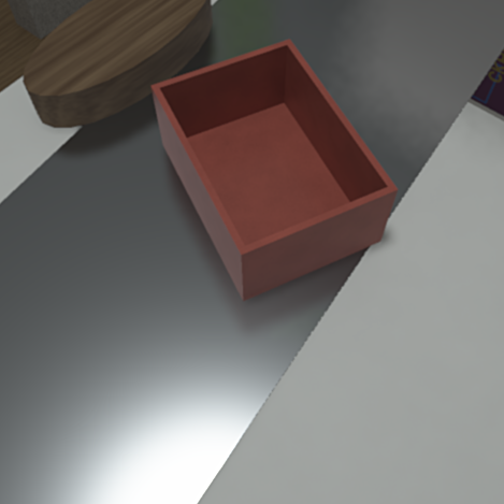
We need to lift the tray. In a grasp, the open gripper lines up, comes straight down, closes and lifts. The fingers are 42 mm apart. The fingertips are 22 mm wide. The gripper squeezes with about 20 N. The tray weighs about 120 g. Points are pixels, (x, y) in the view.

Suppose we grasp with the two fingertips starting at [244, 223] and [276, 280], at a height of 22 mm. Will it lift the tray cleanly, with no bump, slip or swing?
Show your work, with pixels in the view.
Way in: clear.
The fingers overlap it by 34 mm from their tips.
Width at the pads: 3 mm
Once gripped, the pads press on it head-on.
Weight: about 120 g
Center of mass: [267, 171], 69 mm horizontally from the middle of where it's gripped
The pads can hold that.
Answer: Yes.
